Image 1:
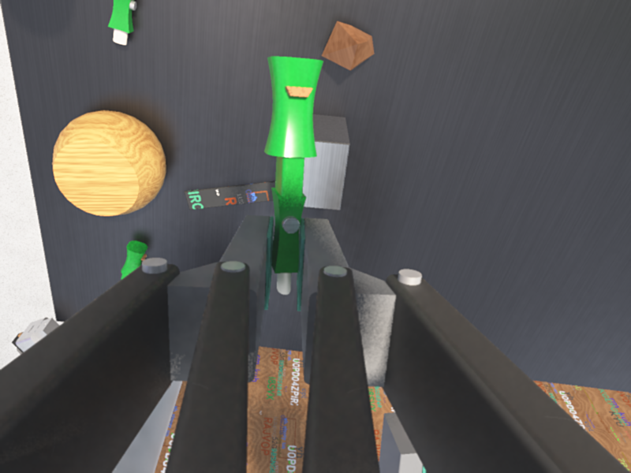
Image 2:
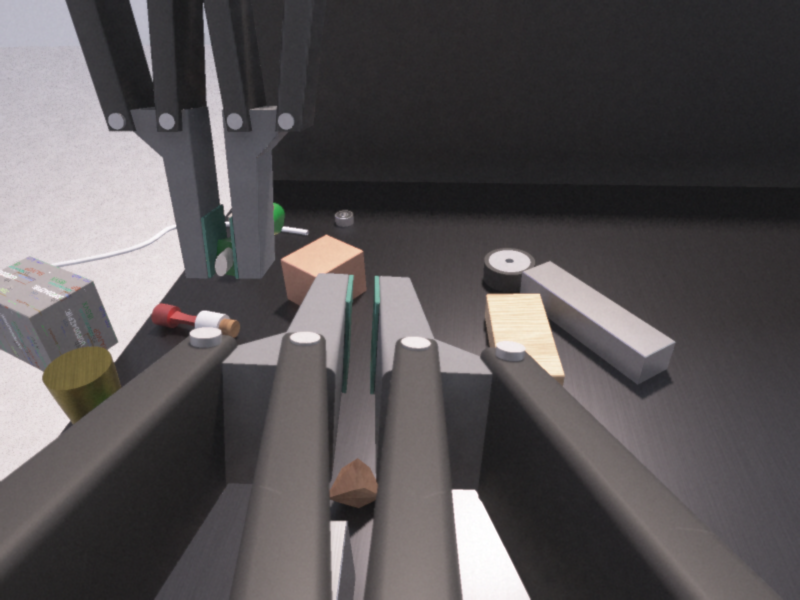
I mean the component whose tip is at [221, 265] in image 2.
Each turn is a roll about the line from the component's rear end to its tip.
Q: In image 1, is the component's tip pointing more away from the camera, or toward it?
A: away
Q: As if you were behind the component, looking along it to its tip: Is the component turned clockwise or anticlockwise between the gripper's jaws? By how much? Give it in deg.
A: anticlockwise, 11°
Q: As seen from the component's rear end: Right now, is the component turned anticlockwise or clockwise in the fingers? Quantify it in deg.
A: anticlockwise, 11°
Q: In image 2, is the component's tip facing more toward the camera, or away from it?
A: toward
